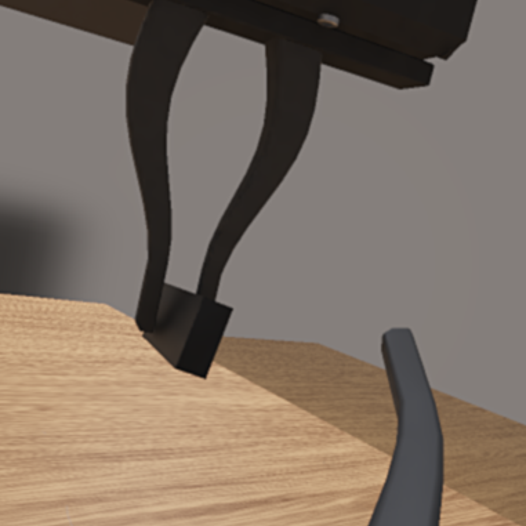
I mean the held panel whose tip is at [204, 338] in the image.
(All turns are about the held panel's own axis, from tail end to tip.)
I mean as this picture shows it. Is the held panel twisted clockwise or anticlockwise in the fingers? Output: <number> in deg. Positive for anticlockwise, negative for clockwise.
-11.5
